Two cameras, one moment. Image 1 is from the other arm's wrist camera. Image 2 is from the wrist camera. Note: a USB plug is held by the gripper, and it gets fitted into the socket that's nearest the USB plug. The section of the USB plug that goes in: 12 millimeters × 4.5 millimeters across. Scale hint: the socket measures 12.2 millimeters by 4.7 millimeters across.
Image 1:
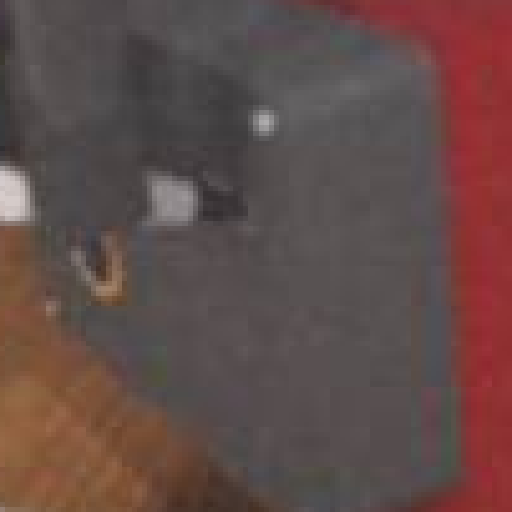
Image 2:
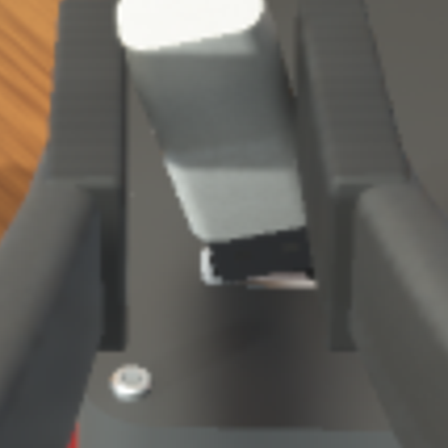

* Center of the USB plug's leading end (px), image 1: (216, 200)
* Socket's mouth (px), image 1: (231, 204)
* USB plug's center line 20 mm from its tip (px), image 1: (133, 197)
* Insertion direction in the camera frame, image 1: [0.87, -0.32, 0.37]
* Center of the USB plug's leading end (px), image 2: (272, 257)
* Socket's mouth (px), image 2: (264, 267)
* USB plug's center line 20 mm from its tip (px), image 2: (242, 167)
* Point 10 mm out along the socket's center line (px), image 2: (268, 193)
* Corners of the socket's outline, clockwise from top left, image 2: (209, 253), (316, 255), (320, 281), (211, 279)
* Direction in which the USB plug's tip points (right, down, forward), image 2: [0.23, 0.66, 0.72]
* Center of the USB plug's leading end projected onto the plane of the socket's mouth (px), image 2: (271, 274)
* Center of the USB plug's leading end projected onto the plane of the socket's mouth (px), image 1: (228, 196)

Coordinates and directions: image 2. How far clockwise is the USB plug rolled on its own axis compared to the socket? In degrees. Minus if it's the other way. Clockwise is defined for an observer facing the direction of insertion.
-2

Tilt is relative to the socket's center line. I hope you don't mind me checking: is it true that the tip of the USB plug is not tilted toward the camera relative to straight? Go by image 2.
Yes

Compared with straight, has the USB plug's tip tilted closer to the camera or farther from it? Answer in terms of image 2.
Farther from the camera.

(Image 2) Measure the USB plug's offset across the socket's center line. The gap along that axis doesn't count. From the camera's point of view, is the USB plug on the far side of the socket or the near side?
The near side

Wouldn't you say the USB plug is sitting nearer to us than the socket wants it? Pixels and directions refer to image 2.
Yes

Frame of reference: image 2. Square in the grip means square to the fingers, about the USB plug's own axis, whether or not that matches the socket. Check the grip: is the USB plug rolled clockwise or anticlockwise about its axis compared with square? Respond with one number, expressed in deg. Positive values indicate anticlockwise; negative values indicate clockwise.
5

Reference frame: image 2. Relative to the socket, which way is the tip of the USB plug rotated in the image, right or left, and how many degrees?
Right, 11 degrees

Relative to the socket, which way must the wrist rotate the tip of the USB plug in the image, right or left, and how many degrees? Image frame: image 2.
Left, 11 degrees
